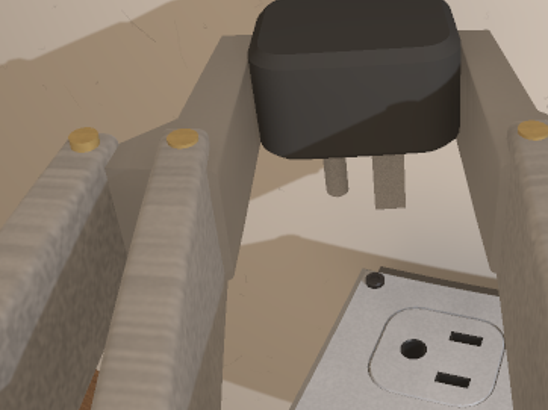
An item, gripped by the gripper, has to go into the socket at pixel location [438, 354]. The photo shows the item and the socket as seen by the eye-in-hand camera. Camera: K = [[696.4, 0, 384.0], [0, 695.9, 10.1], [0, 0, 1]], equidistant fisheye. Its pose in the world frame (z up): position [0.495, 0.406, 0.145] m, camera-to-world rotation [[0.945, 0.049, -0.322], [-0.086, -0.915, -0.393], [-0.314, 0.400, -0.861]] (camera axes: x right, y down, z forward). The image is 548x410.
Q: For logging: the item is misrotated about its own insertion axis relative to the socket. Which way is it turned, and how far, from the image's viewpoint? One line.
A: counterclockwise 21.1 degrees
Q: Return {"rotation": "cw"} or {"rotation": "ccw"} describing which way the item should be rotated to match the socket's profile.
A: {"rotation": "cw"}
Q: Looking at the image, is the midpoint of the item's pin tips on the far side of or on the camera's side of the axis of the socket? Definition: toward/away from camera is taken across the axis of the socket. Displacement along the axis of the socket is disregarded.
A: Far side
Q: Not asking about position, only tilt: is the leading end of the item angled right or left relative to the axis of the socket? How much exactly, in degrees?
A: Right, 1.4°
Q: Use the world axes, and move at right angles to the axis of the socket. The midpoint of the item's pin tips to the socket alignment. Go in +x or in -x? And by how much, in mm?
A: +x, 20.1 mm
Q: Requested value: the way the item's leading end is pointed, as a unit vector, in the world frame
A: [-0.05, -1.00, 0.00]
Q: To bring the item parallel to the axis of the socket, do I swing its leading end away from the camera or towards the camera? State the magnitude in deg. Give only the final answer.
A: Away, 0.2°
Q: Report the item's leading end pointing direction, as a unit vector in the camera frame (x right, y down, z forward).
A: [0.04, 0.91, 0.41]
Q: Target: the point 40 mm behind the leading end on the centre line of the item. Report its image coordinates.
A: [353, 22]
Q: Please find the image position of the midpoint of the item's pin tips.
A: [365, 190]
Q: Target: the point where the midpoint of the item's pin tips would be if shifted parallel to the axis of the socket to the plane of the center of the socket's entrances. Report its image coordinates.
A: [370, 304]
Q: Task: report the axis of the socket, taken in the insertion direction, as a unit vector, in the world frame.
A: [-0.07, -1.00, 0.00]
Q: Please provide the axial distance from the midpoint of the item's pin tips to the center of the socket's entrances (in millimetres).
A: 37.6 mm
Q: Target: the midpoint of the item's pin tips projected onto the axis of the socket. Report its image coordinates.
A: [444, 240]
